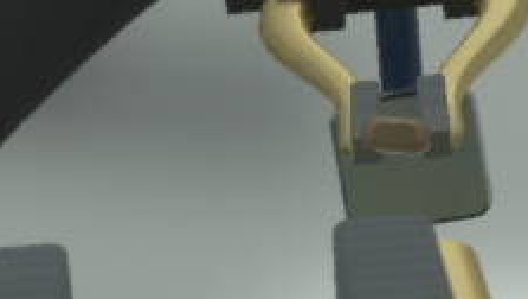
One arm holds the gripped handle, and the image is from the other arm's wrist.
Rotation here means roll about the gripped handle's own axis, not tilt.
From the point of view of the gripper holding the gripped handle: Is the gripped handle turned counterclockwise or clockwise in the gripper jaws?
Counterclockwise

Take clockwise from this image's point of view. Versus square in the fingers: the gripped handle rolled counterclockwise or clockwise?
Clockwise

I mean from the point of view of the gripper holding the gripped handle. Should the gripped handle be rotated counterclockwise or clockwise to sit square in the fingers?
Clockwise
